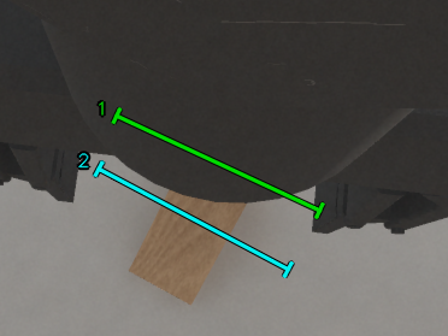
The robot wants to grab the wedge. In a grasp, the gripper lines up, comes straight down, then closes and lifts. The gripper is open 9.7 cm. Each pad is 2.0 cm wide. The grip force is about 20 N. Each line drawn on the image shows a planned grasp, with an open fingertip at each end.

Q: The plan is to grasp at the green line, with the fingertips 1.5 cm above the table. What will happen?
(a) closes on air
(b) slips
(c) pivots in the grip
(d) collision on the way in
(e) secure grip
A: e
